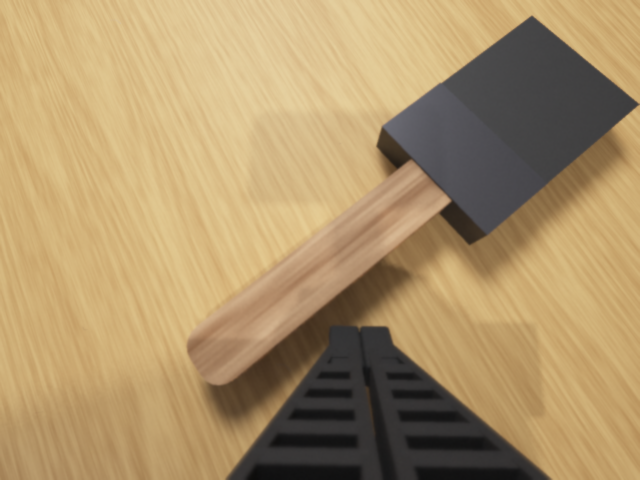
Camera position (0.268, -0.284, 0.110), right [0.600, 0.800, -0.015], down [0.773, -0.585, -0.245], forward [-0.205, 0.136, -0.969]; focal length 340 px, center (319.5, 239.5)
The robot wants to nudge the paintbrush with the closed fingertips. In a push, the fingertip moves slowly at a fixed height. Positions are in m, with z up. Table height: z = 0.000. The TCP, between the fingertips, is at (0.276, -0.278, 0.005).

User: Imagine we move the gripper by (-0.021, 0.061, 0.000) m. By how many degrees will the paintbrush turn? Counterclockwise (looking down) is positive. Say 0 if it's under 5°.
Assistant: 0

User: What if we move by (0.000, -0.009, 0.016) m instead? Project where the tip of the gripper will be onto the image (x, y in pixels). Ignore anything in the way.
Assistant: (335, 360)
